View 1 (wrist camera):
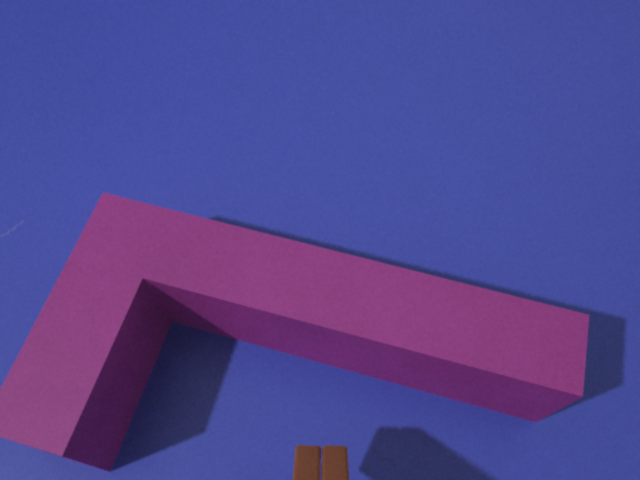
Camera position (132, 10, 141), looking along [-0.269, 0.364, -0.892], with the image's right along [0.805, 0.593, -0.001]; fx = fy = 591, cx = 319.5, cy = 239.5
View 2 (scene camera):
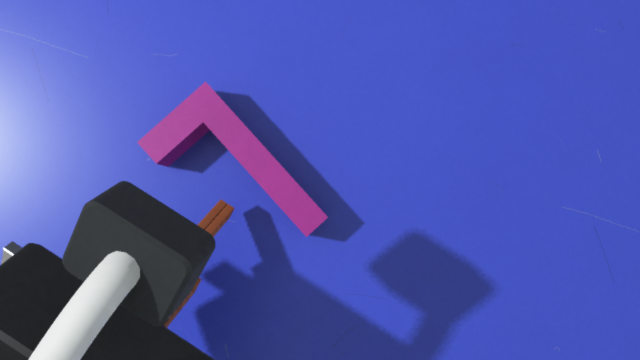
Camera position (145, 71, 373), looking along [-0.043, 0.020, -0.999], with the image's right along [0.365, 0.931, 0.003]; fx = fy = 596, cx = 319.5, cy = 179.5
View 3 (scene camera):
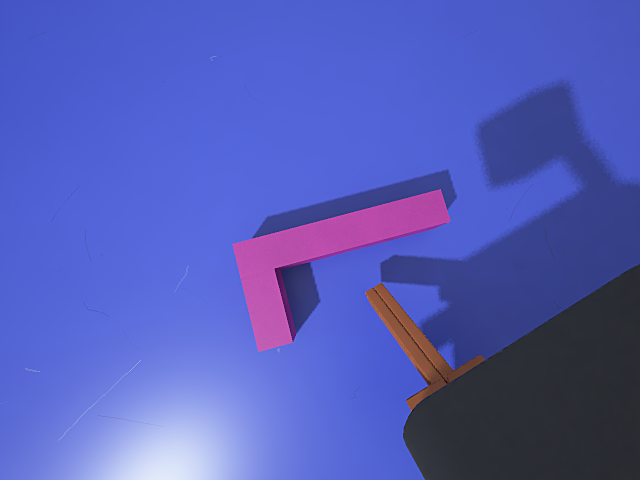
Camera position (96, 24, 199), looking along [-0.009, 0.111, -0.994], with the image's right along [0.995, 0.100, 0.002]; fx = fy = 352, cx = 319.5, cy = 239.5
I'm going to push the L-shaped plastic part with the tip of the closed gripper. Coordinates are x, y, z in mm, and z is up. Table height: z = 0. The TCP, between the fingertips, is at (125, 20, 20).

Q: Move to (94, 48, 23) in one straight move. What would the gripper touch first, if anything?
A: The L-shaped plastic part
